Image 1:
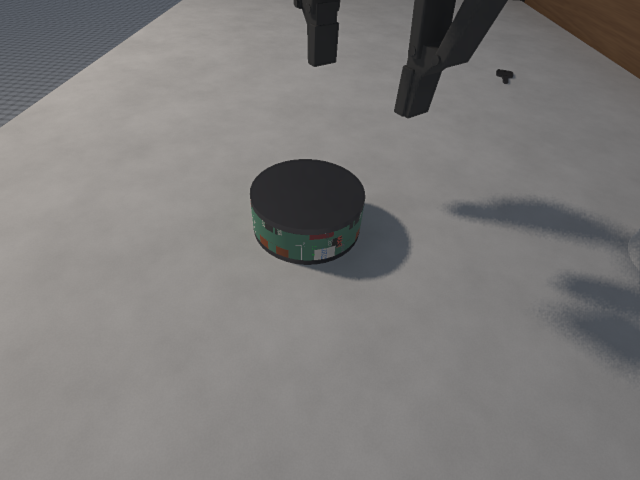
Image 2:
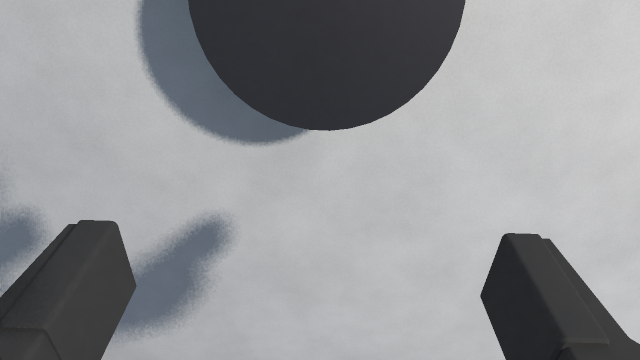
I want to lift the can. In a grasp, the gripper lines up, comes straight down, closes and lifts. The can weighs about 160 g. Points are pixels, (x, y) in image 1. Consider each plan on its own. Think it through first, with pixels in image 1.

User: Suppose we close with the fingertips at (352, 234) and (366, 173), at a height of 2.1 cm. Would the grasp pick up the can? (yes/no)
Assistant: Way in: a finger hits the can at (340, 218).
Answer: no

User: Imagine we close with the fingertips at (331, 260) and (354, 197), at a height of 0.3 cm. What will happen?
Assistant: Way in: a finger hits the can at (328, 228).
Answer: A finger hits the can on the way in.
